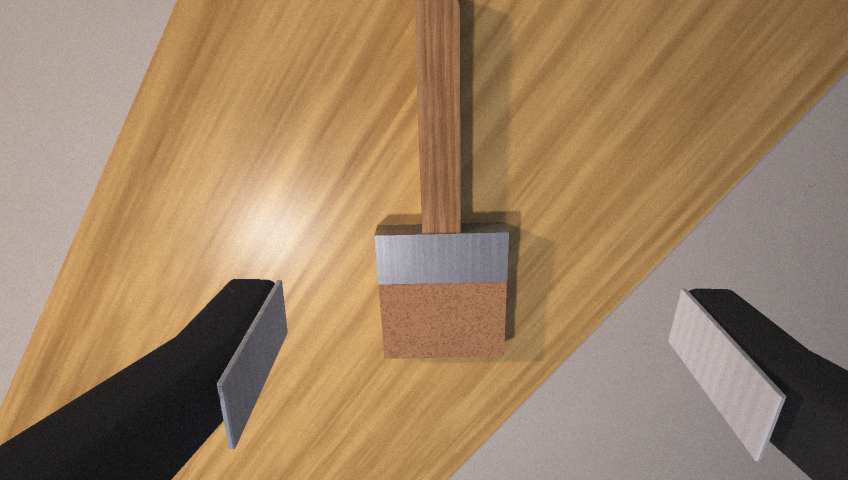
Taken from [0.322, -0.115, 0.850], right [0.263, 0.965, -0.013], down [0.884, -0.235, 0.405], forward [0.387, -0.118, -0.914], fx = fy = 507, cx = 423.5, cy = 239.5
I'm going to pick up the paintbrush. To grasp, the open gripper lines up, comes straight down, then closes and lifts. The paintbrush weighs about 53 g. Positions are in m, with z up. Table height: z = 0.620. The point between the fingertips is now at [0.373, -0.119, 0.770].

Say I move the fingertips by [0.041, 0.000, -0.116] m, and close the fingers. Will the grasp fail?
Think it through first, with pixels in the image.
Open fingertips: [392, 243] and [562, 246]
Their height above the table: 0.034 m
Way in: clear.
Between the pads: nothing. They close 0.021 m short of it.
Answer: Yes.

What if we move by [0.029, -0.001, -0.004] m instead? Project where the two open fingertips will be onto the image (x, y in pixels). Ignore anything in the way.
[335, 409] and [670, 416]

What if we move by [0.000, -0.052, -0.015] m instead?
[85, 323] and [405, 330]

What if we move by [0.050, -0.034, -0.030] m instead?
[264, 424] and [517, 429]

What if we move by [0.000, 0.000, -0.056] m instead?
[336, 203] and [588, 208]
